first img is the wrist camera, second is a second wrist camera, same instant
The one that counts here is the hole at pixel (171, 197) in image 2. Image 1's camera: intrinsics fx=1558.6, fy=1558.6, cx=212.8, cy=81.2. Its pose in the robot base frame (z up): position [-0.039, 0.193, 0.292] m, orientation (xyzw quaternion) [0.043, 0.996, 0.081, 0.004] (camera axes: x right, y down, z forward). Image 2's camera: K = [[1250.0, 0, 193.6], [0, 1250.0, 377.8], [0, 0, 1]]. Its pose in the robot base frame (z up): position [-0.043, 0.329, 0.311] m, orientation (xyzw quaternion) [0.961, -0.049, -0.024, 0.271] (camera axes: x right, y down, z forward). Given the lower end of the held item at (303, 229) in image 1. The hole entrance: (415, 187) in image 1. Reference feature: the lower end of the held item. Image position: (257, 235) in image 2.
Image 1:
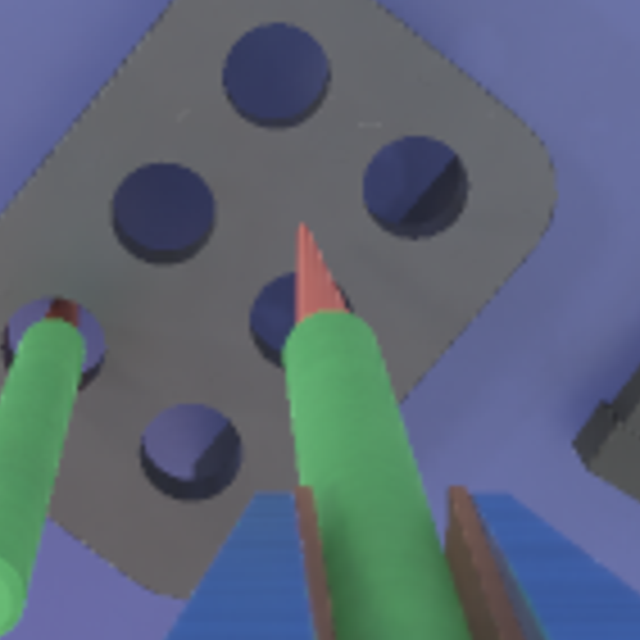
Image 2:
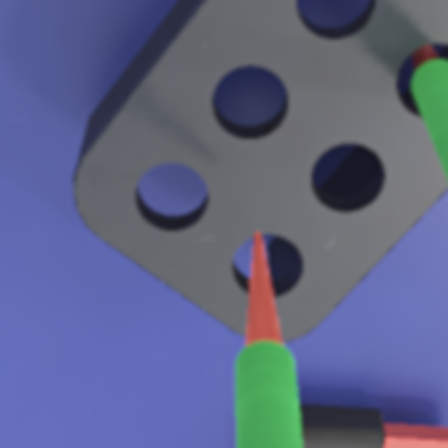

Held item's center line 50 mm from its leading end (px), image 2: (266, 392)
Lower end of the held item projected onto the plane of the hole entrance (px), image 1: (295, 193)
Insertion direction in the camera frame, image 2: [0.02, -0.52, 0.85]
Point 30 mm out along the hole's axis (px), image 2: (165, 271)
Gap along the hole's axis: 17.9 mm
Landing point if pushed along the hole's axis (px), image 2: (255, 193)
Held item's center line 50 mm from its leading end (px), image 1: (337, 383)
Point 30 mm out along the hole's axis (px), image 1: (451, 252)

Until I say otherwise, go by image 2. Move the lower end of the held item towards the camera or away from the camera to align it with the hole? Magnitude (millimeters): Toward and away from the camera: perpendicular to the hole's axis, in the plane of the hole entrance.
Away, 1.1 mm

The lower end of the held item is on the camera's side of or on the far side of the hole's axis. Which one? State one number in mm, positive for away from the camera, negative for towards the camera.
-1.1
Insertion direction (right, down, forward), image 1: [0.00, -0.16, 0.99]
